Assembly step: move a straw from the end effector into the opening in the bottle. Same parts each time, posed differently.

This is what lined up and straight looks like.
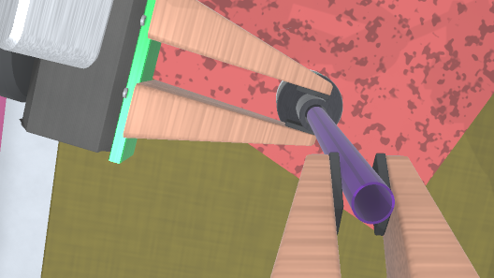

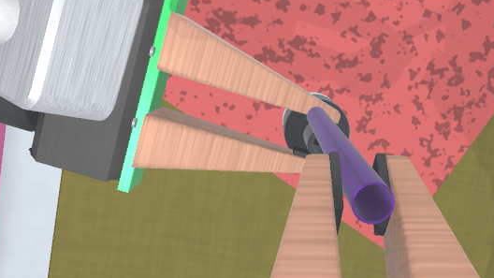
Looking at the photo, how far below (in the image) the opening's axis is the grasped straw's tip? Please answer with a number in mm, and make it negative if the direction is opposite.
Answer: -13.6

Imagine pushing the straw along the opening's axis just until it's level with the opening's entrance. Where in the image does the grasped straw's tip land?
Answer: (316, 116)

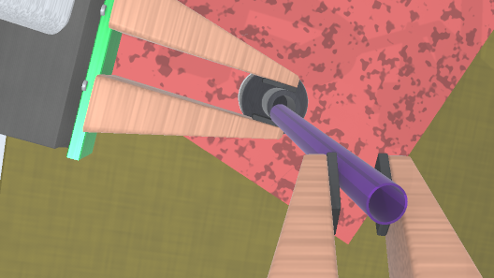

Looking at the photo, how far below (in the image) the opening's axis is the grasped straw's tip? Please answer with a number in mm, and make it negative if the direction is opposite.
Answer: 3.0

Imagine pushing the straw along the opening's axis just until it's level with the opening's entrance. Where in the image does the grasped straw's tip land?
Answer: (279, 113)

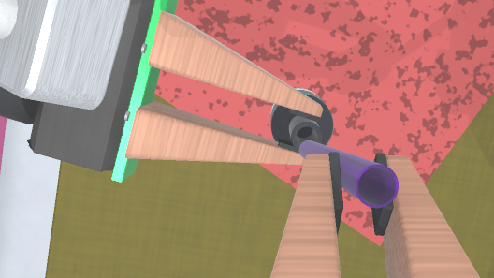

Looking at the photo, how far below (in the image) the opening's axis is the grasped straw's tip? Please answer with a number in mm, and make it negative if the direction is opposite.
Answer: 3.1

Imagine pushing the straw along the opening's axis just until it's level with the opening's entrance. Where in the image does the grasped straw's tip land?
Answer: (306, 143)

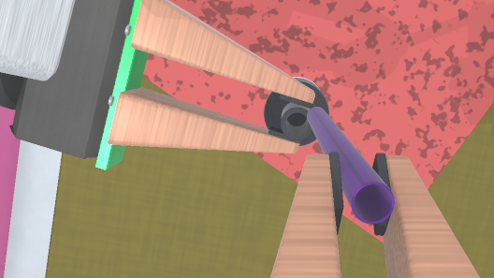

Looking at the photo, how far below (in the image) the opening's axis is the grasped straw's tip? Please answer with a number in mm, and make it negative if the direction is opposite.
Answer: -4.0

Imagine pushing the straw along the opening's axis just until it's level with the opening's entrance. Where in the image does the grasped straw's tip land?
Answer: (316, 115)

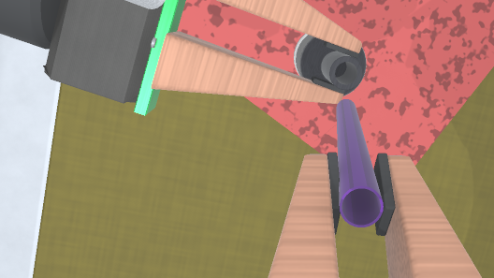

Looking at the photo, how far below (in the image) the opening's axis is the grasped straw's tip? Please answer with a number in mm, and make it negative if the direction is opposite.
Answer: 15.3

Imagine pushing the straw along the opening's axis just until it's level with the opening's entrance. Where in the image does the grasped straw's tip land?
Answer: (343, 105)

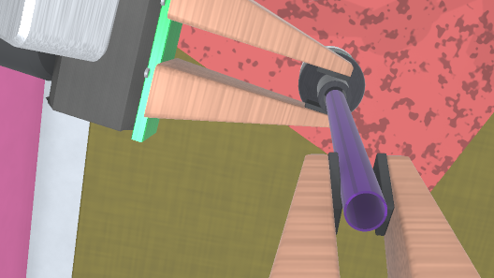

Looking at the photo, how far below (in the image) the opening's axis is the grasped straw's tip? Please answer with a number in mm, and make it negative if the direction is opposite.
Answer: 0.4

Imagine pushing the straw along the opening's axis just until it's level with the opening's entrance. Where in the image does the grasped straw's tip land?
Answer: (335, 98)

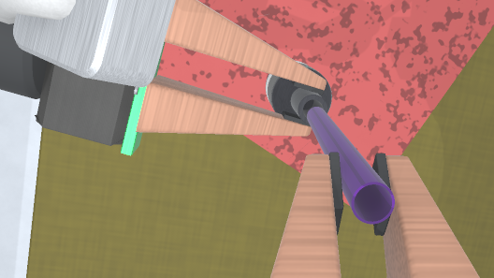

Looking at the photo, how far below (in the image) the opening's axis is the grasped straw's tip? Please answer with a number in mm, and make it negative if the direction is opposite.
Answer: -2.2

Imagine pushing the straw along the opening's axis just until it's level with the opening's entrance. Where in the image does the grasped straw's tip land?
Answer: (306, 105)
